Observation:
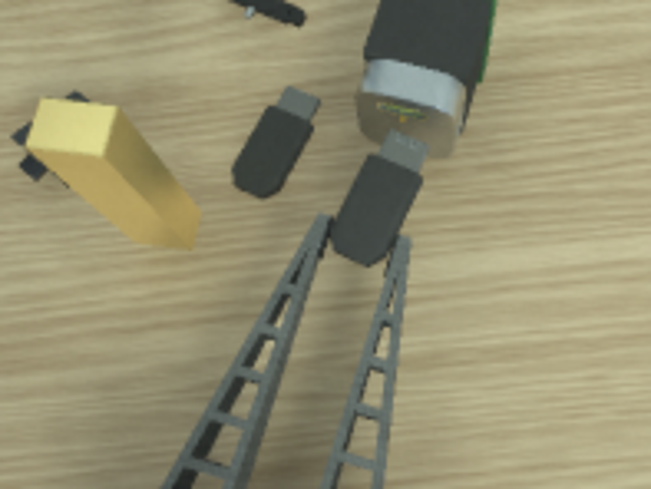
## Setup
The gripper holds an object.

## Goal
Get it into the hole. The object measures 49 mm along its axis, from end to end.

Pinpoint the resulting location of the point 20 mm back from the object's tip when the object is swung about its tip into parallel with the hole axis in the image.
[394, 188]
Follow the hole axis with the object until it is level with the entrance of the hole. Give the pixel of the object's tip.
[412, 130]
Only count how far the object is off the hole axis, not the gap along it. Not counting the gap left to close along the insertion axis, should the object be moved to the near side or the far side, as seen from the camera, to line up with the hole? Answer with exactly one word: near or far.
near
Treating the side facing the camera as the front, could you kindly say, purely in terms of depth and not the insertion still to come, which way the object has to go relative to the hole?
Toward the front
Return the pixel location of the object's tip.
[410, 138]
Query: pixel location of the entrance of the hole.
[402, 111]
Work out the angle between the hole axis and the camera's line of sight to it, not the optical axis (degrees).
65
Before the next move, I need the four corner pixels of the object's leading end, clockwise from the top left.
[389, 127], [430, 145], [430, 149], [389, 132]
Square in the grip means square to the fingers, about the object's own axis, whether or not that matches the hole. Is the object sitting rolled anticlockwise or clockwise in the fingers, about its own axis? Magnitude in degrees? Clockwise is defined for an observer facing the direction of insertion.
Hard to tell from this view: somewhere between 5° clockwise and 30° anticlockwise. I'd look again from closer, or from another side.
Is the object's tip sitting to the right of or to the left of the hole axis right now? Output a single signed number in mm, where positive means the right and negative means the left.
6
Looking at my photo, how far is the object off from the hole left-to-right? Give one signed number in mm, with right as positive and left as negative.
+6 mm
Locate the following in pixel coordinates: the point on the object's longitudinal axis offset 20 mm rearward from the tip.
[386, 186]
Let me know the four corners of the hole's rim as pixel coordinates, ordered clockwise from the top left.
[378, 102], [425, 113], [425, 120], [379, 109]
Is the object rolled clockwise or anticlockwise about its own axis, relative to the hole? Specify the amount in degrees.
Can't tell exactly from this view: probably between 20° clockwise and 15° anticlockwise. I'd look again from closer, or from another side.
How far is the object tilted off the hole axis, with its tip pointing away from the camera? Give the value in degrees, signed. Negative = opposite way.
-4
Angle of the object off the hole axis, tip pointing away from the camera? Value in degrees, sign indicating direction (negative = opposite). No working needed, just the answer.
-4
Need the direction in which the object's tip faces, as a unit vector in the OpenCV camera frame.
[0.43, -0.87, 0.24]
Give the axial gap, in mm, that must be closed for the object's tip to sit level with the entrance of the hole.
4 mm
